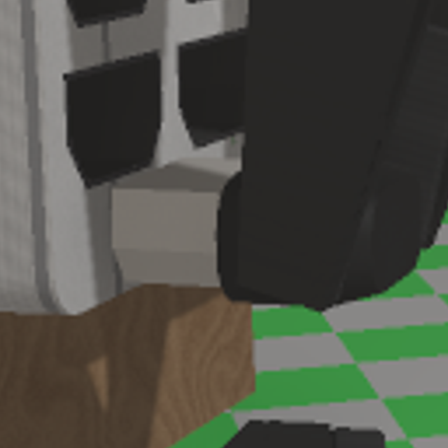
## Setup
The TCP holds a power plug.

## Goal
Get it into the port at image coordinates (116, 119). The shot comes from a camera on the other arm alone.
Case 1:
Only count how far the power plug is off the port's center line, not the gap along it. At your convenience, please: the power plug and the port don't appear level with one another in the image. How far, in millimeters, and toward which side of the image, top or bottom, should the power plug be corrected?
Toward the top, 13 mm
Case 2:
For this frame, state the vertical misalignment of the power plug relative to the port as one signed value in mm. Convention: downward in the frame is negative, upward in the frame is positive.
-13 mm
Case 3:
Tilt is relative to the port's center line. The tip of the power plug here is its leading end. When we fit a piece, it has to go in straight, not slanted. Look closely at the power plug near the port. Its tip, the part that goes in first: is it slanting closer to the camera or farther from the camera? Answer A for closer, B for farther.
A
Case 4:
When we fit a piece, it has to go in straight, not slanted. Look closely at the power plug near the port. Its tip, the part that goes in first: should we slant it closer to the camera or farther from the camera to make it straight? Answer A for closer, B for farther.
B
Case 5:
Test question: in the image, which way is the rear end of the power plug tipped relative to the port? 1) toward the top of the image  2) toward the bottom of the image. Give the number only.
2
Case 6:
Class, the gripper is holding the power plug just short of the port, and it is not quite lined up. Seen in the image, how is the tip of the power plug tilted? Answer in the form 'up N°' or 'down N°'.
up 2°
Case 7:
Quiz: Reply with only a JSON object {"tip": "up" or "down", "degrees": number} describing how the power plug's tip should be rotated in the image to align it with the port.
{"tip": "down", "degrees": 2}
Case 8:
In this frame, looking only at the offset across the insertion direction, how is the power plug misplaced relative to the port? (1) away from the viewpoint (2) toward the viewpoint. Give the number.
1
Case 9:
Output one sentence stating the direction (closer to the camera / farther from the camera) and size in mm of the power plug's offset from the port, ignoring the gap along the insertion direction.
The power plug is 4 mm farther from the camera.
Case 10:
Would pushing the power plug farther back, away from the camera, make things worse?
Yes
